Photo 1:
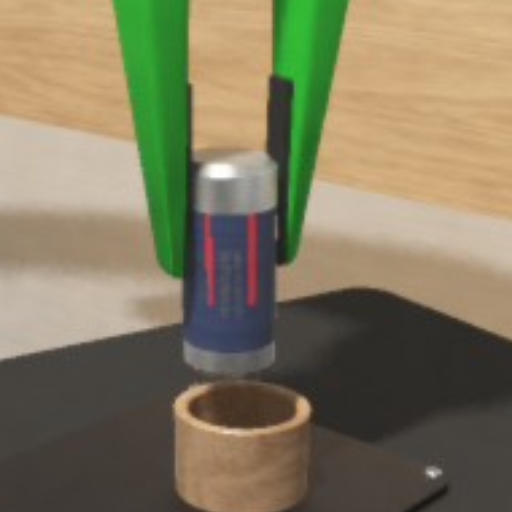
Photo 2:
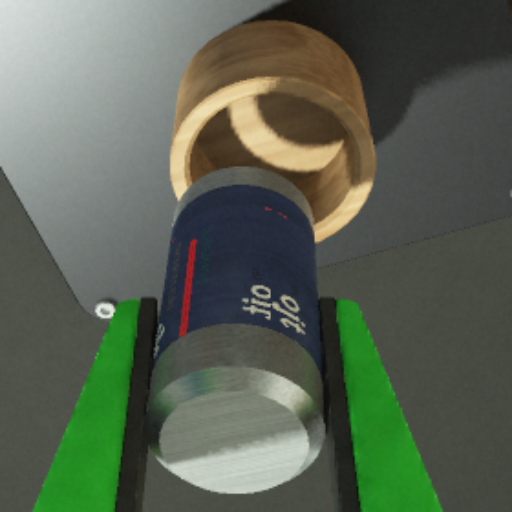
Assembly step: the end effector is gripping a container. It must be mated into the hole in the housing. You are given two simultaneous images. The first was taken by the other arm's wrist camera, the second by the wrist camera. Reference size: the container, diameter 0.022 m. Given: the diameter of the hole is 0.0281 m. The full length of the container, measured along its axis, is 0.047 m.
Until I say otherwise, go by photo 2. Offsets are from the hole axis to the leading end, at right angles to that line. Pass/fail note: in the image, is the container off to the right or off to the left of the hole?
Off to the left
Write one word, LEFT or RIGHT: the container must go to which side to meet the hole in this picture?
RIGHT
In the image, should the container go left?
No
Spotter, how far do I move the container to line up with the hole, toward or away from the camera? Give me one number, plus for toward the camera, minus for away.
+1 mm
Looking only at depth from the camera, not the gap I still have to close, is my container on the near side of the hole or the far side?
It's on the far side.
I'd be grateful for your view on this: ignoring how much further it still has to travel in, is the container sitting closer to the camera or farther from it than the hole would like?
farther
